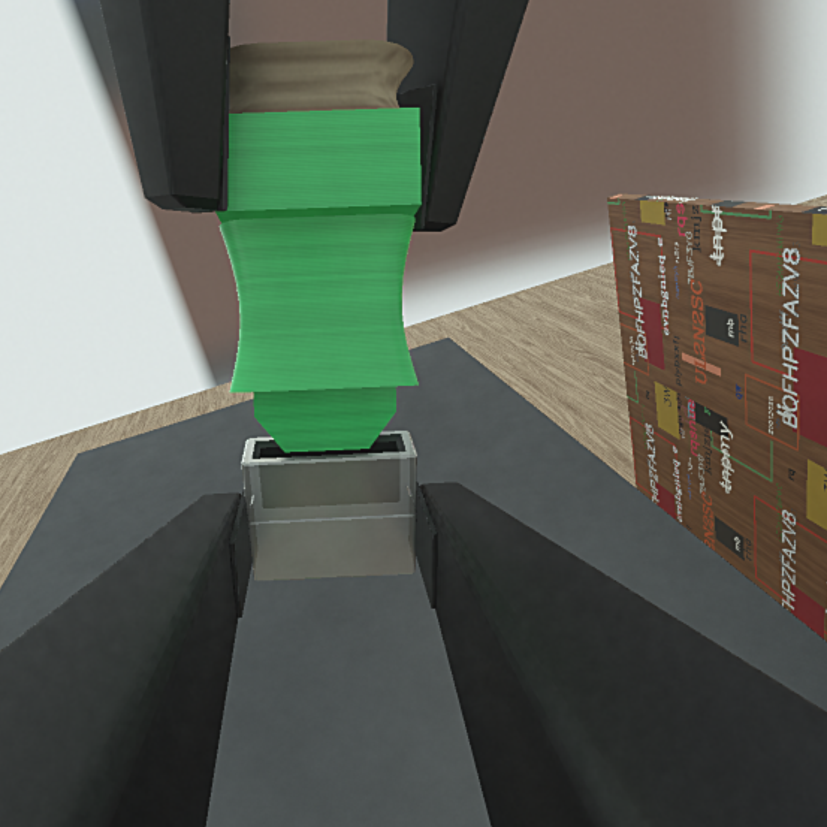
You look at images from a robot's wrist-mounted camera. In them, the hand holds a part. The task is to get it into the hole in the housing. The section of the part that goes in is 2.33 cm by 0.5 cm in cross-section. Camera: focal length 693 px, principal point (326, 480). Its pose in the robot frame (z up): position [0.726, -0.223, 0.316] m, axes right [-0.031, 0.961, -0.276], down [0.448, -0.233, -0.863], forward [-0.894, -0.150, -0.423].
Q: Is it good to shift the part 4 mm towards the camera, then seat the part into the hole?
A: No. That move goes the wrong way. Tilt the part's rear end 18° towards the camera, pivoting on its tip. Move the part 4 mm away from the camera. Then guide it straight in.
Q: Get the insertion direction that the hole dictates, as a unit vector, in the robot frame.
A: [0.00, -0.23, -0.97]
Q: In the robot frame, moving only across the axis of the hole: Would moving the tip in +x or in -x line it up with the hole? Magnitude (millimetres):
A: -x, 4 mm
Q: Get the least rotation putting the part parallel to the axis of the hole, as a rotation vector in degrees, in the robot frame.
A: [0, 18, -4]
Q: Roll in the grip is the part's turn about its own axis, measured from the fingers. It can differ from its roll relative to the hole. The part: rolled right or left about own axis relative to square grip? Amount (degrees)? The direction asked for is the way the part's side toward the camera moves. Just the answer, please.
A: Left, 30°
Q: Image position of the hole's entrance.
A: (328, 446)
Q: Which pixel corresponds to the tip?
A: (326, 449)
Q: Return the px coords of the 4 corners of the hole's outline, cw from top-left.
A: (260, 442), (396, 435), (399, 449), (257, 456)
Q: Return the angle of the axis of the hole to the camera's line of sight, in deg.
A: 66°
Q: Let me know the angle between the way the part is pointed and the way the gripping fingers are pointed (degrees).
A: 11°
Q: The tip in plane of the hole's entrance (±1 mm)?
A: Yes
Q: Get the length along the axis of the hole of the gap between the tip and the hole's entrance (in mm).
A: 1 mm
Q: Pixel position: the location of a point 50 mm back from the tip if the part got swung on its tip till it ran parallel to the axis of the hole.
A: (309, 114)
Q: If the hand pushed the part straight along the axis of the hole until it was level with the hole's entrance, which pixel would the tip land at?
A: (326, 454)
